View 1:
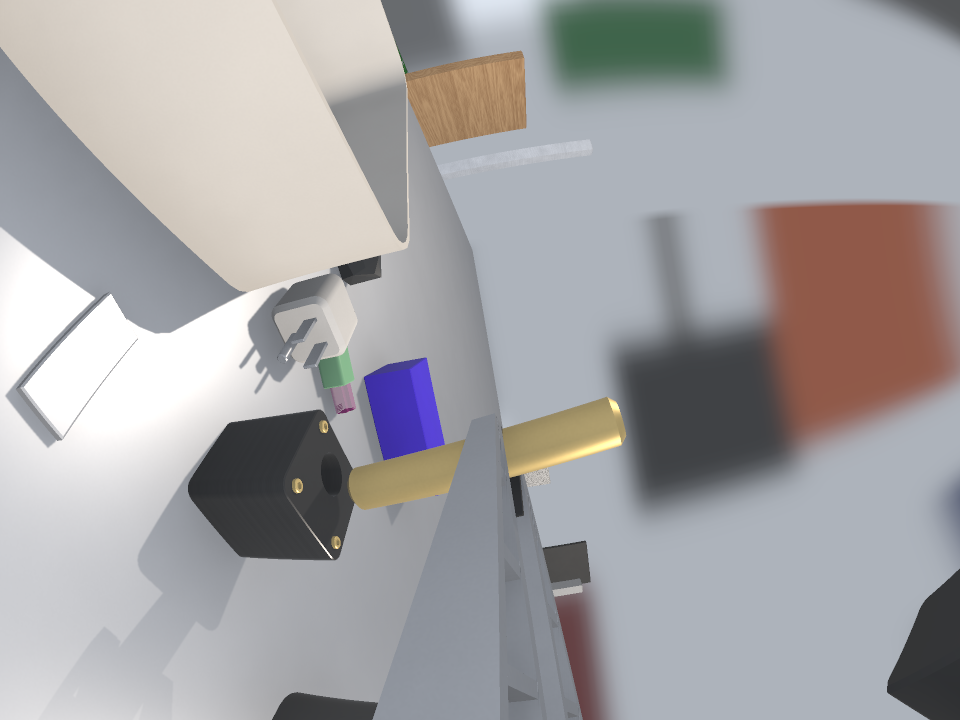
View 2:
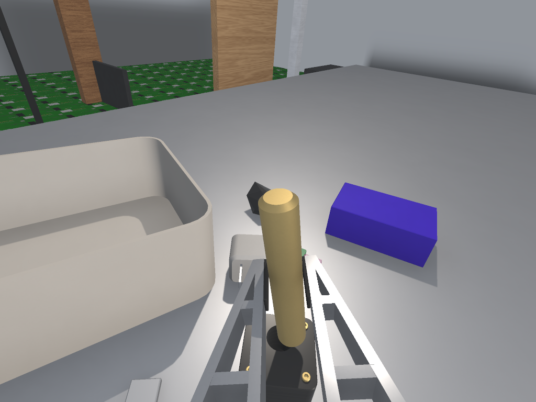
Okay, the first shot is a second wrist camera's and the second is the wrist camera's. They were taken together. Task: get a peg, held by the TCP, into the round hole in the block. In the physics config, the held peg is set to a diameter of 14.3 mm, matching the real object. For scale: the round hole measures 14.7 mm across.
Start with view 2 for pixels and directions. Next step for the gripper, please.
Tilt the peg's back end 9.5° right and 2.5° to the far side, pivoting on its leading end. Move the peg 6 mm left and 2 mm to the far side. Then slide it straight in.
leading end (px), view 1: (356,489)
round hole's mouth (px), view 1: (331,474)
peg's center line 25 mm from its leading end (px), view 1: (424,474)
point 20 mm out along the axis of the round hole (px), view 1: (387,468)
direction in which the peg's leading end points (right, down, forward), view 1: [-0.93, 0.31, 0.21]
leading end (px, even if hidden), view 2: (291,335)
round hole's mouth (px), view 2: (280,337)
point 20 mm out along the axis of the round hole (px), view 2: (283,314)
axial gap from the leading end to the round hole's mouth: 8 mm
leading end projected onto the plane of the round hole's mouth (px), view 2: (290,343)
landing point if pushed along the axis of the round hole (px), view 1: (336,491)
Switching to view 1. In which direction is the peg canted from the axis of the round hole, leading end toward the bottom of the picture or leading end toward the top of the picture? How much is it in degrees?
6.3° down
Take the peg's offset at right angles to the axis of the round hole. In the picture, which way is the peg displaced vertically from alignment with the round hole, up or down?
Down
